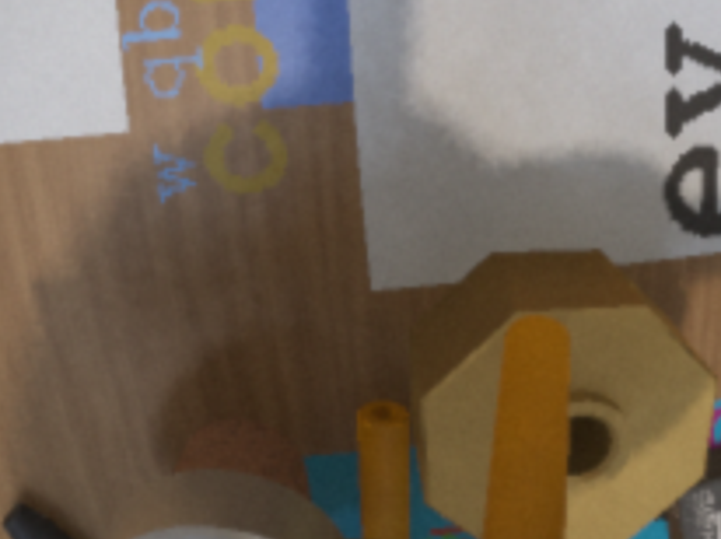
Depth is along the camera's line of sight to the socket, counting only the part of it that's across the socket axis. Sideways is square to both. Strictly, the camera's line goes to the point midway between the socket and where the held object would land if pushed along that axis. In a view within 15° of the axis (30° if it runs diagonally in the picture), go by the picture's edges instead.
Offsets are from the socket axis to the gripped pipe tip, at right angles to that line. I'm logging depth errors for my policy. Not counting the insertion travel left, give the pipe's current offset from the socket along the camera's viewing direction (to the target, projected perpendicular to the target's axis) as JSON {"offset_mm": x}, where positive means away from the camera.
{"offset_mm": -23.5}
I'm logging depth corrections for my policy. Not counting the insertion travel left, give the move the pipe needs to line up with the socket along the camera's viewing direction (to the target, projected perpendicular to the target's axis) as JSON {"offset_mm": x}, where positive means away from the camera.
{"offset_mm": 23.5}
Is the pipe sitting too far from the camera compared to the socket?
No
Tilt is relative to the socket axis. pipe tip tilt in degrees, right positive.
19
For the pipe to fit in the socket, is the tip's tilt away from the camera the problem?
No
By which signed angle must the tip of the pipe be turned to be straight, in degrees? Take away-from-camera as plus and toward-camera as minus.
+9°
